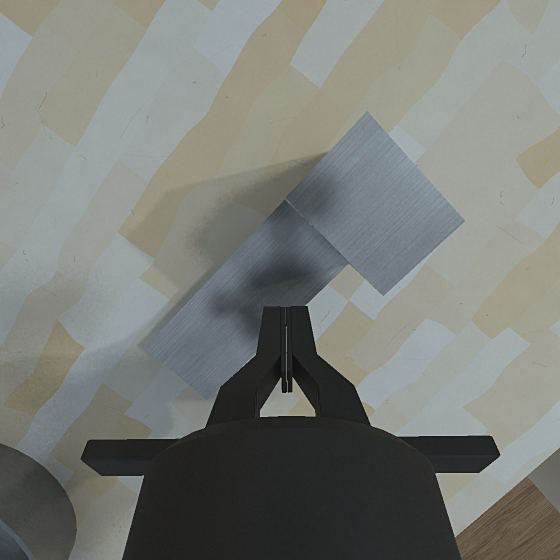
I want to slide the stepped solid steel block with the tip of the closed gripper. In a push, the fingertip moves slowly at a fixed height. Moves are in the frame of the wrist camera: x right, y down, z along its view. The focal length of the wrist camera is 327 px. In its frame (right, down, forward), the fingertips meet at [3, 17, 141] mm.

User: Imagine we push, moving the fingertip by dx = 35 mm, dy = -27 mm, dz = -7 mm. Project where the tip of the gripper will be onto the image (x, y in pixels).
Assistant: [371, 253]

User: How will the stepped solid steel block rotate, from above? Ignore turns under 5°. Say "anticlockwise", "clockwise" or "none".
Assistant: anticlockwise

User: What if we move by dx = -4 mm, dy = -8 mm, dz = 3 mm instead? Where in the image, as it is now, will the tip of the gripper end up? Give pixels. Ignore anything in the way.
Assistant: [275, 300]

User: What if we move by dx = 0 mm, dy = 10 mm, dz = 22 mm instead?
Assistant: [285, 333]
